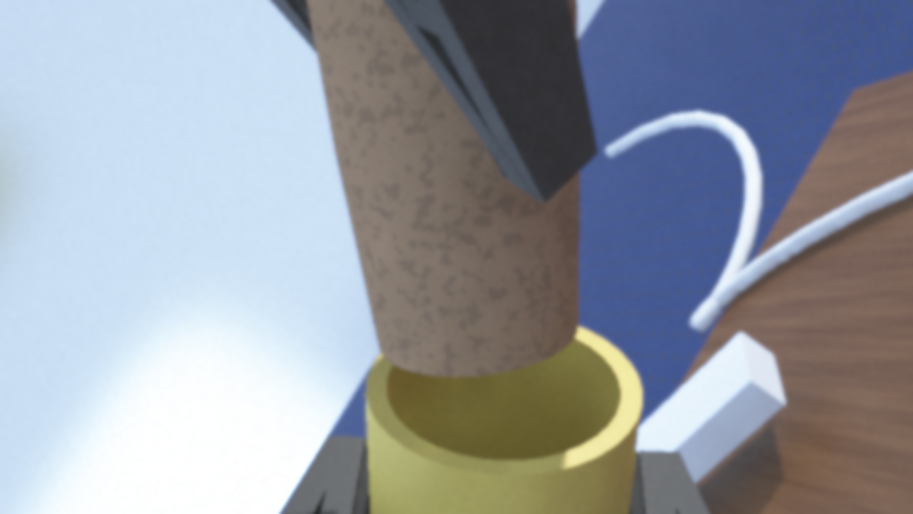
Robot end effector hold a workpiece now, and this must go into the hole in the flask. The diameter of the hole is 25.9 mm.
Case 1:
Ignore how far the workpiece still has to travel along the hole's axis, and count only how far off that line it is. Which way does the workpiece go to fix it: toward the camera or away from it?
Toward the camera, 3.9 mm.
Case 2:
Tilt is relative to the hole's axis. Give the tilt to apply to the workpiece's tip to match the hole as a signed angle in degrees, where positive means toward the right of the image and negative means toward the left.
-7°
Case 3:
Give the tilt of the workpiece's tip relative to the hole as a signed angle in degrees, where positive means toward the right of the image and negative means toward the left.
+7°
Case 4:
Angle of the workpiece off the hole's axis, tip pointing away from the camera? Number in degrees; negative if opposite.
-10
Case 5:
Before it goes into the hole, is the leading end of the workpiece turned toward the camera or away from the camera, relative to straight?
toward
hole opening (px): (503, 385)
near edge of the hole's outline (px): (502, 460)
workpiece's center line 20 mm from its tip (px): (459, 158)
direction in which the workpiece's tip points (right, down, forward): [0.12, 0.92, 0.38]
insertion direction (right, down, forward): [0.01, 0.84, 0.54]
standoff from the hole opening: 4.3 mm
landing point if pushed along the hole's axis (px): (476, 364)
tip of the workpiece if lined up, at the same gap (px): (504, 352)
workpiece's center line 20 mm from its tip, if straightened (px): (481, 169)
